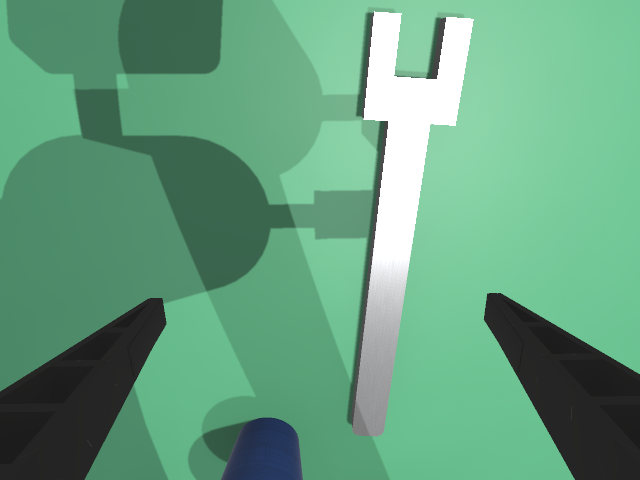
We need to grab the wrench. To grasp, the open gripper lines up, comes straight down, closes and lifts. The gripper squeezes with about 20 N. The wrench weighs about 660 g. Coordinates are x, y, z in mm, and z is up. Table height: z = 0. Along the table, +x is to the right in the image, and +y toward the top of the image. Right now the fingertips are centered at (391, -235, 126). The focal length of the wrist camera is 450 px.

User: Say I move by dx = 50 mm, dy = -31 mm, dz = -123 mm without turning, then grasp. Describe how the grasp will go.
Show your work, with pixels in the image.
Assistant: Open fingertips: (319, 252) and (491, 249)
Their height above the table: 4 mm
Way in: clear.
The fingers overlap it by 9 mm from their tips.
Width at the pads: 21 mm
Once gripped, the pads press on it head-on.
Weight: about 660 g
Center of mass: (391, 240), 8 mm horizontally from the middle of where it's gripped
The pads can hold that.
Answer: It's held firmly, and lifts cleanly.

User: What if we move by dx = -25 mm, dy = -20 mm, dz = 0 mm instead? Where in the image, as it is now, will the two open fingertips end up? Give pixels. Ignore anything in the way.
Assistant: (100, 362) and (404, 358)

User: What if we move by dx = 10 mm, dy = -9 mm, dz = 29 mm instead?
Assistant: (171, 394) and (552, 389)

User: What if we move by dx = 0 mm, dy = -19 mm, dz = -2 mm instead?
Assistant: (174, 356) and (475, 352)

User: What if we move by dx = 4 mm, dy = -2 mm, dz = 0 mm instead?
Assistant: (176, 315) and (496, 310)

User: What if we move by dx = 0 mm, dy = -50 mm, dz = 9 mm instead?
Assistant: (174, 450) and (474, 446)

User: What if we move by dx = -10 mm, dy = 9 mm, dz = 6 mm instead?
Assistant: (121, 295) and (462, 290)

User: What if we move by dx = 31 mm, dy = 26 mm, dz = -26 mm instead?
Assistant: (265, 209) and (556, 204)
